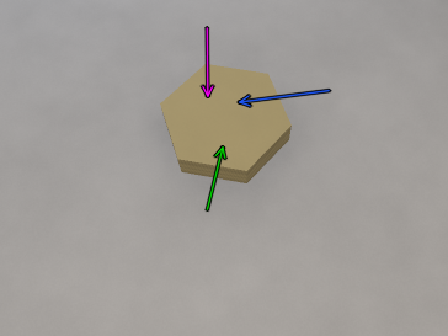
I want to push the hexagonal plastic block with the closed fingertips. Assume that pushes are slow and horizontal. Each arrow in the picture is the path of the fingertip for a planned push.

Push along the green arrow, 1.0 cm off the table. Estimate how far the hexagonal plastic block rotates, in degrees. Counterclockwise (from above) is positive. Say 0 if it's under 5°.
0
